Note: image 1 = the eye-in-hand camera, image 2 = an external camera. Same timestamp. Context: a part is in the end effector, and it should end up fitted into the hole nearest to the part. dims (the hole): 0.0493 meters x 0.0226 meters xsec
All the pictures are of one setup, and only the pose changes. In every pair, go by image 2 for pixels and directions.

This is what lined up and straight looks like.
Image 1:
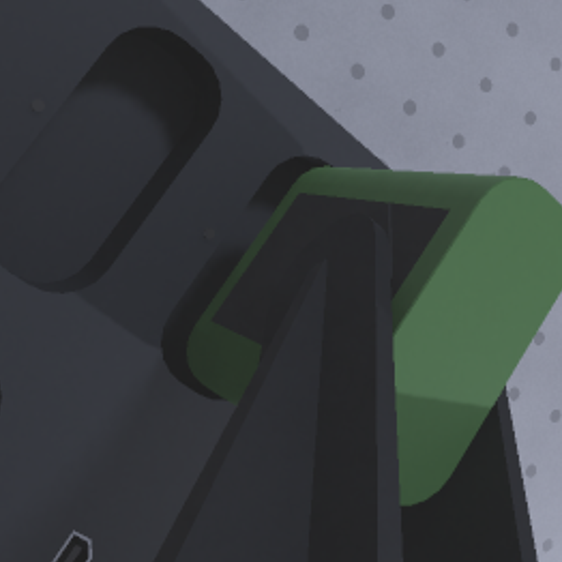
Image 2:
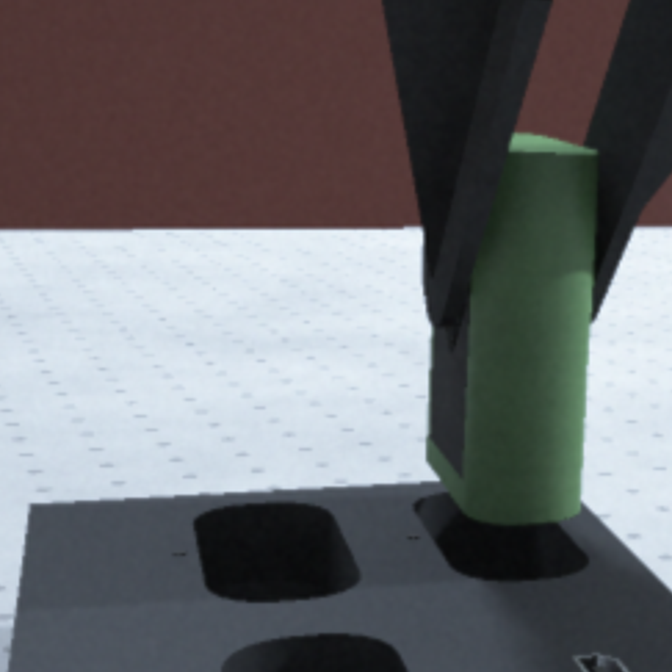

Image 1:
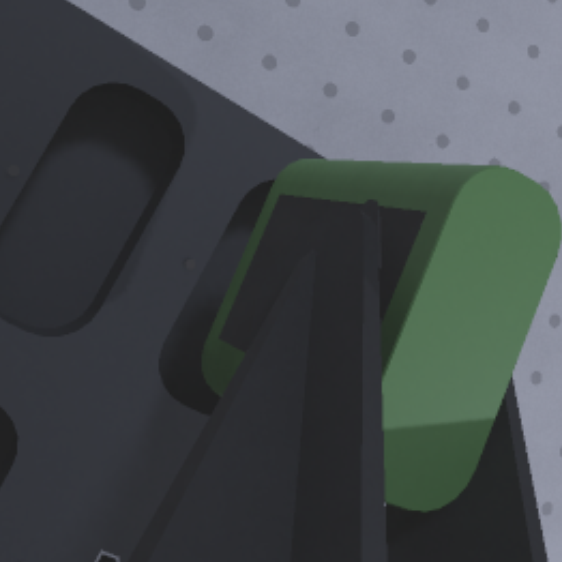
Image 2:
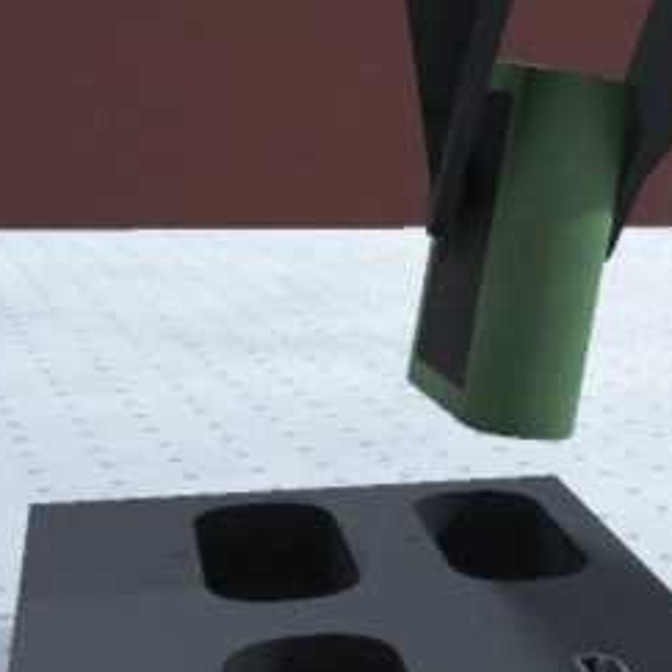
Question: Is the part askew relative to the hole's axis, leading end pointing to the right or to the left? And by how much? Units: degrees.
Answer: 7 degrees left
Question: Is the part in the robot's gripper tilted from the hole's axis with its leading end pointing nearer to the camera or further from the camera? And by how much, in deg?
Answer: 2 degrees nearer
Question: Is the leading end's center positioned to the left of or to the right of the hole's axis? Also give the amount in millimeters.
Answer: 2.8 mm left
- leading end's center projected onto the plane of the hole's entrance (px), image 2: (480, 525)

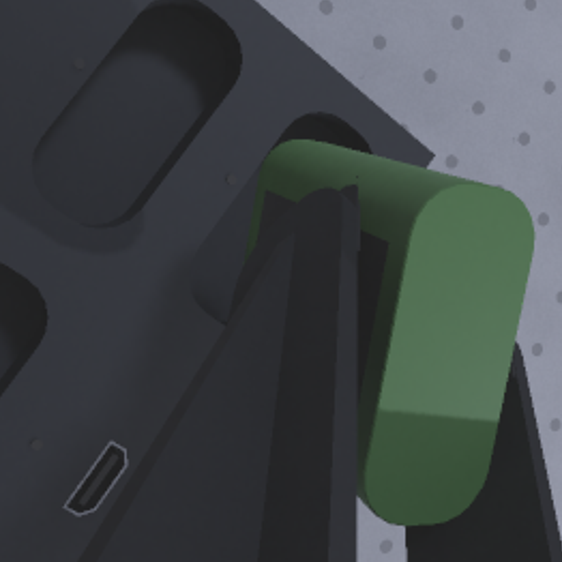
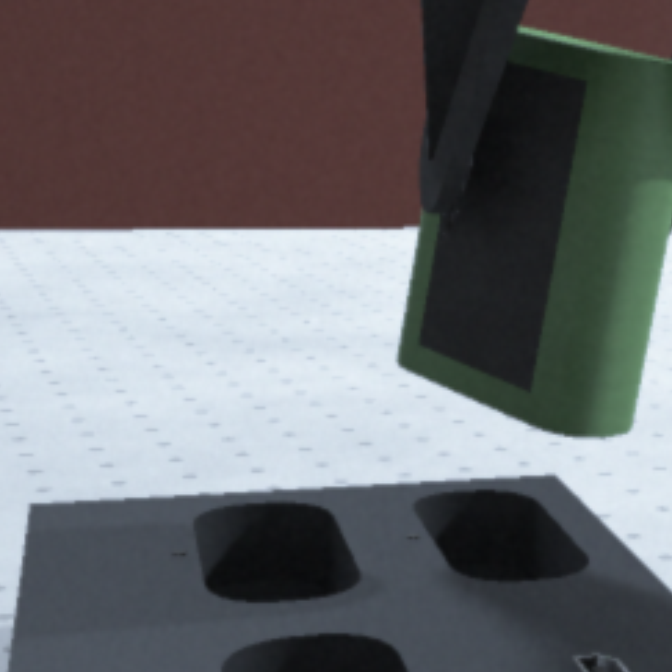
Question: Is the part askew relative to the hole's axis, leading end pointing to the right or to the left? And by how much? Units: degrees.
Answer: 7 degrees left
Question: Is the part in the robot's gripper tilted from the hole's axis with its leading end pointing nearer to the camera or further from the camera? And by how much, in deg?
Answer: 2 degrees further
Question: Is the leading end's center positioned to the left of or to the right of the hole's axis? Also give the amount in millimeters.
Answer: 1.2 mm right
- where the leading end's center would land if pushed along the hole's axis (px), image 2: (503, 549)

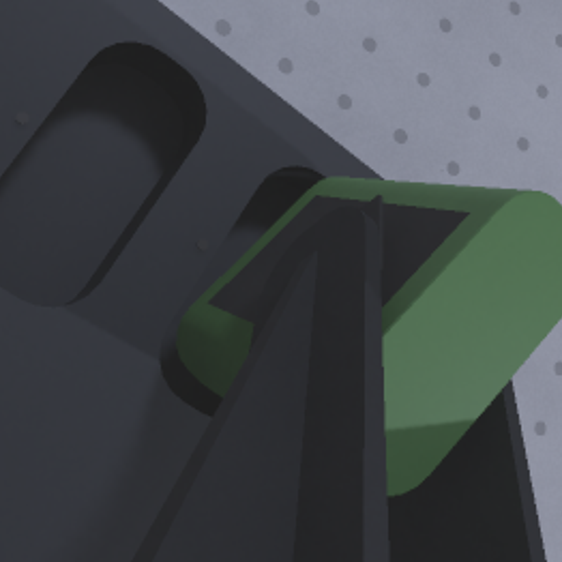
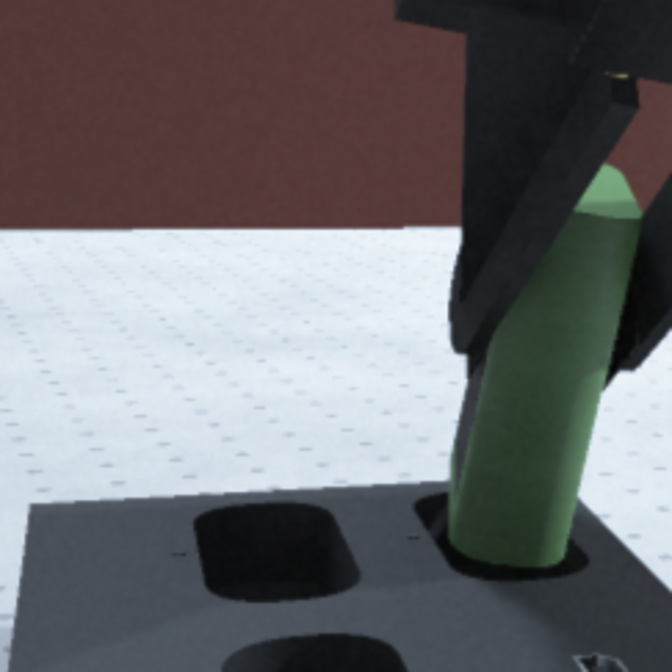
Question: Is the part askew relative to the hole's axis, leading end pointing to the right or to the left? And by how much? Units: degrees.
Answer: 9 degrees left
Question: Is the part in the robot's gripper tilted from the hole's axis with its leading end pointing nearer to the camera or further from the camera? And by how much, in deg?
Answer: 7 degrees further
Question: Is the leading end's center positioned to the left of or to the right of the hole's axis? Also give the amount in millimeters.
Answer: 0.9 mm right
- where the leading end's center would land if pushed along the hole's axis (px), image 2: (502, 527)

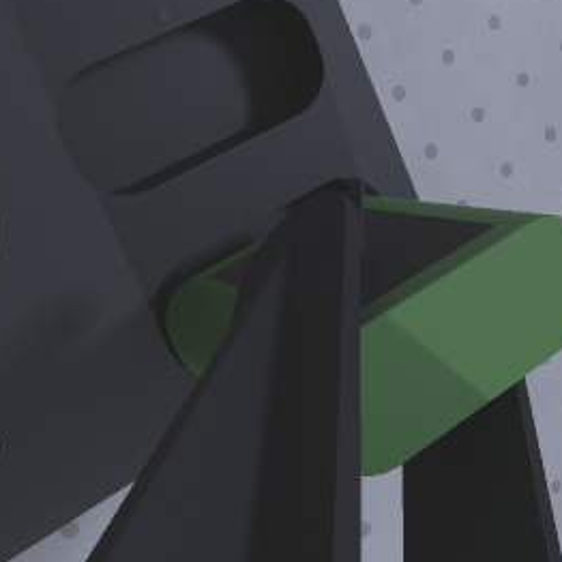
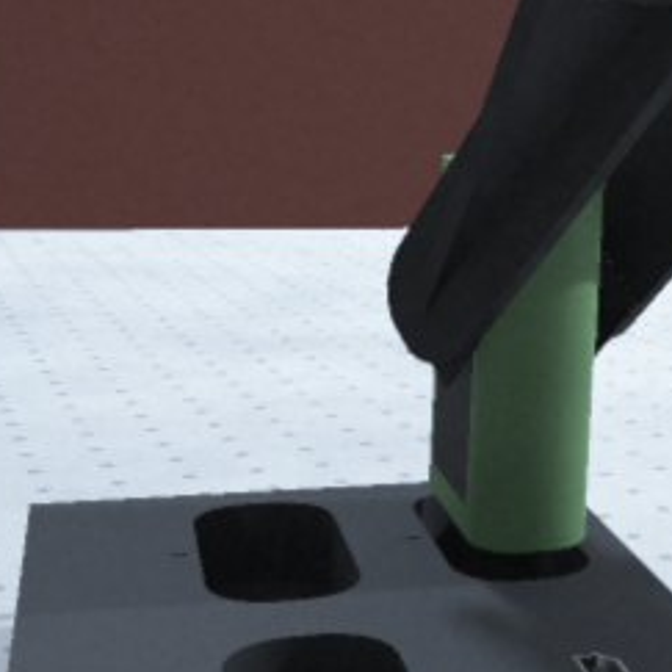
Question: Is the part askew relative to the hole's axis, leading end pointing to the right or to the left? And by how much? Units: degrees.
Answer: 0 degrees
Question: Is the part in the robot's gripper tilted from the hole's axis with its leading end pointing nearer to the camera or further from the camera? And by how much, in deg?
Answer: 0 degrees
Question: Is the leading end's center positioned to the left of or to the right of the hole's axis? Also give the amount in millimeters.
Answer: 0.8 mm right
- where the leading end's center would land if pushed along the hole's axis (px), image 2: (501, 534)
